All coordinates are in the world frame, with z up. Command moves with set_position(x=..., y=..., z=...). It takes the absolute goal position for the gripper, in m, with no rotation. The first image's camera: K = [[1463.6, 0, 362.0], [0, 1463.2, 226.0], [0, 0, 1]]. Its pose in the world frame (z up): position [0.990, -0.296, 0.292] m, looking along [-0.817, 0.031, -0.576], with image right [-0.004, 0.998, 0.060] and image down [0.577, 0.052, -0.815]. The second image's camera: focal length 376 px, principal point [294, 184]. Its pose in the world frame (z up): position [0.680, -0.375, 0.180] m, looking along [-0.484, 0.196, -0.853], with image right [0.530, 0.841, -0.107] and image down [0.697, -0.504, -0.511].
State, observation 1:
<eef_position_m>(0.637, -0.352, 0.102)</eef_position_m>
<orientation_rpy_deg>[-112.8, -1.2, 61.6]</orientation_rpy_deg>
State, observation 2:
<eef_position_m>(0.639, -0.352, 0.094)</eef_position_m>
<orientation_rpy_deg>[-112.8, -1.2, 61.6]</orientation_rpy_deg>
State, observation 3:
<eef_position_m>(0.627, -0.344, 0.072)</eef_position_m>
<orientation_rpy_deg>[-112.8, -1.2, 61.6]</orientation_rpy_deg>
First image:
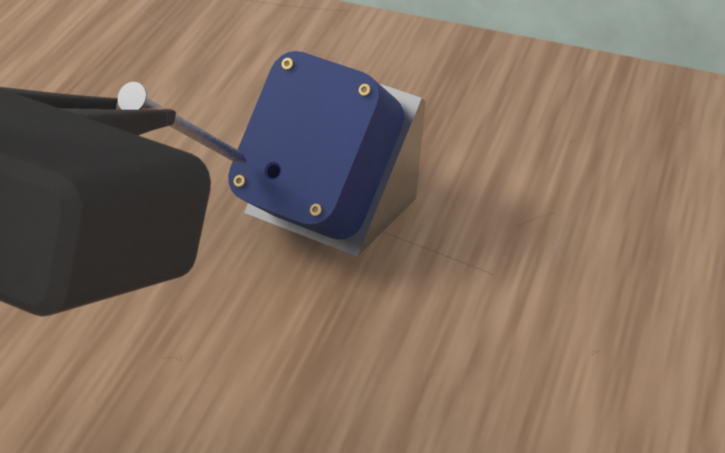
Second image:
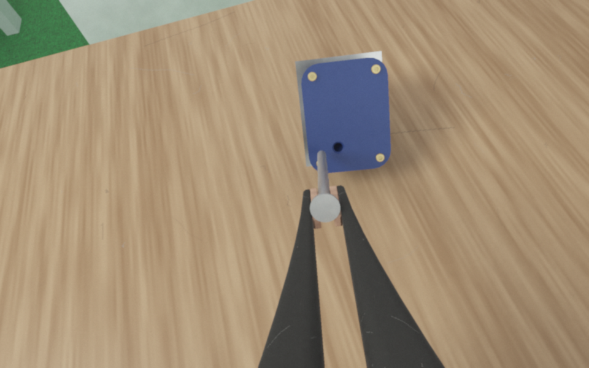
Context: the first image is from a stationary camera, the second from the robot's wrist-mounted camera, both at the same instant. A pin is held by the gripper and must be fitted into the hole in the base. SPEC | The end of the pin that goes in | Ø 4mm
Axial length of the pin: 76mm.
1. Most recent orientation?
[-112.8, -1.2, 61.6]
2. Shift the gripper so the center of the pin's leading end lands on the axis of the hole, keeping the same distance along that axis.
set_position(x=0.631, y=-0.336, z=0.072)
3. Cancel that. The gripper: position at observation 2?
(0.639, -0.352, 0.094)
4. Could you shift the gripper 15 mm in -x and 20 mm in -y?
set_position(x=0.612, y=-0.364, z=0.072)
